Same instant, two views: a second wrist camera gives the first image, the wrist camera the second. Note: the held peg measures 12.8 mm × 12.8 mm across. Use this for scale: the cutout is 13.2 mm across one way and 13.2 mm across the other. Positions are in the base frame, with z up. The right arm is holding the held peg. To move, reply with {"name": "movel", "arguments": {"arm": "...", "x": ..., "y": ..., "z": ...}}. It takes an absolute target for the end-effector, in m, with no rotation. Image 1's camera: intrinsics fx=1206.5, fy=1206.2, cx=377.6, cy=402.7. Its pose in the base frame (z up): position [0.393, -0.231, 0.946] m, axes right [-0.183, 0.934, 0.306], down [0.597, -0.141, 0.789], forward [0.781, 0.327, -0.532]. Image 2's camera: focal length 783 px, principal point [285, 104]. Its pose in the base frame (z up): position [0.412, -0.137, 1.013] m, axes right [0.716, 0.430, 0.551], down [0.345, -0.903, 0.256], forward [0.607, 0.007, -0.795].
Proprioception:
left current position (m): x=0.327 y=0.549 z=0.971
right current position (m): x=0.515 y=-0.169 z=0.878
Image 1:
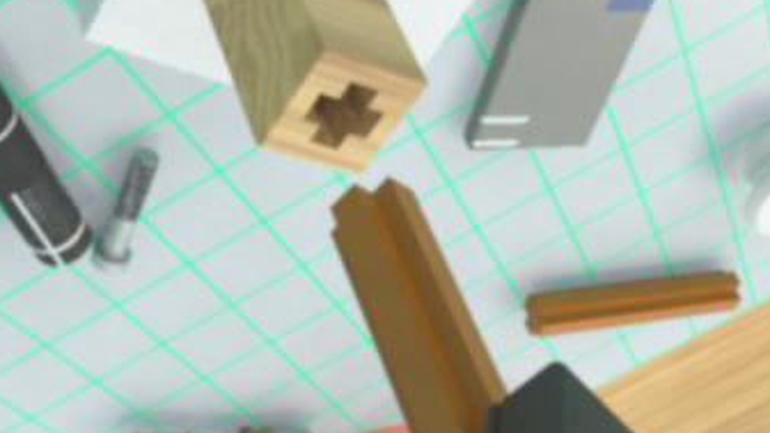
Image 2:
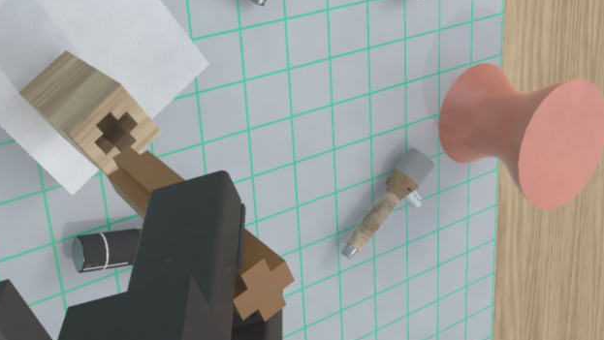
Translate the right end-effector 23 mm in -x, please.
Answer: {"name": "movel", "arguments": {"arm": "right", "x": 0.492, "y": -0.169, "z": 0.878}}

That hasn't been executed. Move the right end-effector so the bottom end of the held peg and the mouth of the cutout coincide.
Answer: {"name": "movel", "arguments": {"arm": "right", "x": 0.520, "y": -0.164, "z": 0.852}}
